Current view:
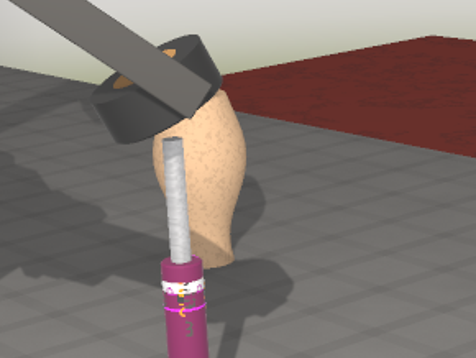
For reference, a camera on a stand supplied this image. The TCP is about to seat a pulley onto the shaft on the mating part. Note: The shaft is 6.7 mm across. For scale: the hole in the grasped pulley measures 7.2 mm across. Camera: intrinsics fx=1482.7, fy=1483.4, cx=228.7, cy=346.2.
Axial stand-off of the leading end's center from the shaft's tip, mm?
9.4 mm

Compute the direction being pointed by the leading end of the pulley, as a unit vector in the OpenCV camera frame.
[0.48, 0.78, 0.39]

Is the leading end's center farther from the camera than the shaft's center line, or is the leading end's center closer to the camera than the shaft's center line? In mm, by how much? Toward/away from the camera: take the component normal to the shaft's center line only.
Unclear from this view: somewhere between 11.0 mm closer and 0.0 mm. I'd look again from closer, or from another side.

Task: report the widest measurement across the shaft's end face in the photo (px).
21

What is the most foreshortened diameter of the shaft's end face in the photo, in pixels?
4

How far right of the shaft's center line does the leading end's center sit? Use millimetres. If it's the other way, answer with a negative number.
-0.4

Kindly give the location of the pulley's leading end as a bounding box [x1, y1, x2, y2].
[115, 76, 223, 145]

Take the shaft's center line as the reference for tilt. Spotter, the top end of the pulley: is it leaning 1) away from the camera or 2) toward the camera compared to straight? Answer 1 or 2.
2

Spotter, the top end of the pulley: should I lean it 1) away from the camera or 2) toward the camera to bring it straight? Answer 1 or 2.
1

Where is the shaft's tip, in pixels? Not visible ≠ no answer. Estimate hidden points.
(172, 138)

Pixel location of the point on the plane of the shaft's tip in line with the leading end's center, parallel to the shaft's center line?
(171, 140)

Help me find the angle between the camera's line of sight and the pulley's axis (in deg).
76

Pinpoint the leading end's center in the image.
(169, 110)

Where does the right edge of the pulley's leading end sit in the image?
(223, 80)

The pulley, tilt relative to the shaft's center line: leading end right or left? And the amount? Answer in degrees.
26° right
